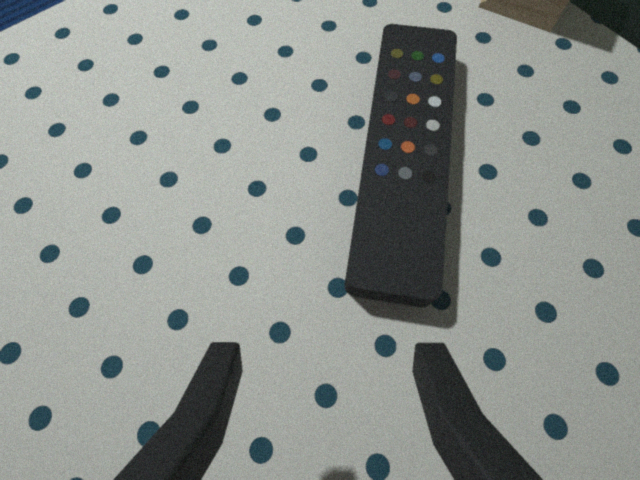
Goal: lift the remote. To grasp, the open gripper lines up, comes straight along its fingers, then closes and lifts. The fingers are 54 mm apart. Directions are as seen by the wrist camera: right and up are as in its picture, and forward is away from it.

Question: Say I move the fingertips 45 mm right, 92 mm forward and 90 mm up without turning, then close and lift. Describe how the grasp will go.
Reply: It's held firmly, and lifts cleanly.

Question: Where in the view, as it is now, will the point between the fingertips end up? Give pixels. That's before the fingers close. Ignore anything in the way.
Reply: (405, 144)

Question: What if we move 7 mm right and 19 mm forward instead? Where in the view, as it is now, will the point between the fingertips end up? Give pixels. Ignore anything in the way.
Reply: (346, 342)

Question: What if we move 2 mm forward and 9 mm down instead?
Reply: (327, 383)

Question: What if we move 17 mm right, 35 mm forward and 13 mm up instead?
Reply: (367, 299)

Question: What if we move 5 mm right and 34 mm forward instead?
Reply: (339, 332)

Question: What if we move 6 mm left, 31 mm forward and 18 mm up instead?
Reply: (310, 289)

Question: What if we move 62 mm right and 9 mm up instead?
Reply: (524, 329)

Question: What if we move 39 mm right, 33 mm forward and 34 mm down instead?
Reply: (424, 418)
